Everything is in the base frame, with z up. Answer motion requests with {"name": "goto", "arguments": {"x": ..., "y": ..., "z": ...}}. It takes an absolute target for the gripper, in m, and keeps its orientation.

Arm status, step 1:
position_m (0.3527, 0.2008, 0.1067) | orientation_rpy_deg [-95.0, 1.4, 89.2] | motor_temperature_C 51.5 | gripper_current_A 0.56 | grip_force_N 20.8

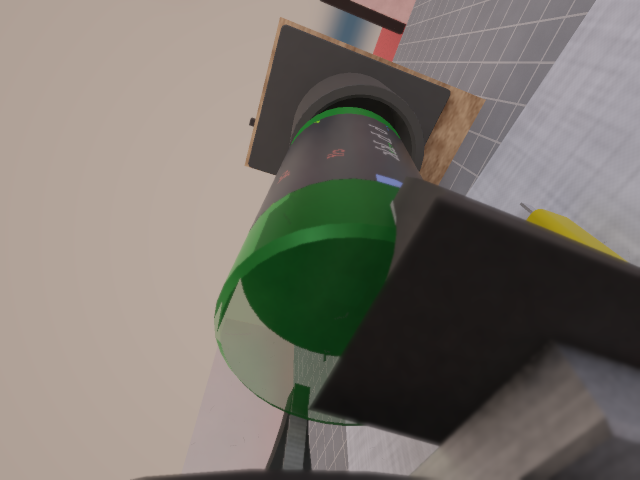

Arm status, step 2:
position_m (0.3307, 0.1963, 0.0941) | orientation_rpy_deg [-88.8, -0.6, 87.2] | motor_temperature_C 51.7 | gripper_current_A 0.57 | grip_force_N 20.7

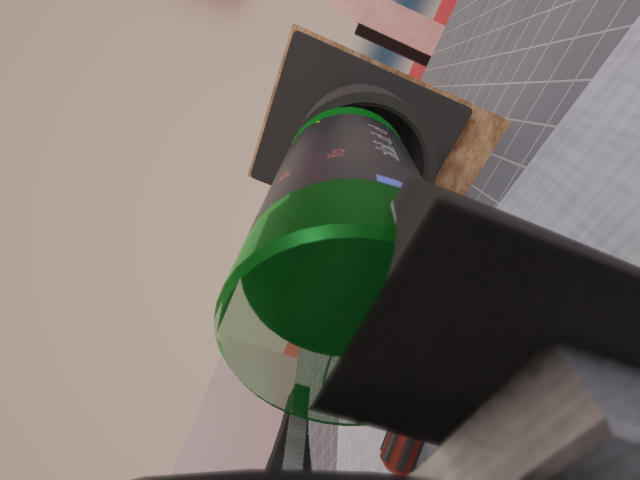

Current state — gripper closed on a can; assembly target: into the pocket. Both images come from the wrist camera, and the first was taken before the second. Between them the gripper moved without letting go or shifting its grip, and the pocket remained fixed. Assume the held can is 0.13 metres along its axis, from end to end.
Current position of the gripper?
(0.3307, 0.1963, 0.0941)

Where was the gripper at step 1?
(0.3527, 0.2008, 0.1067)

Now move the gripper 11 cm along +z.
{"name": "goto", "arguments": {"x": 0.3307, "y": 0.1963, "z": 0.2041}}
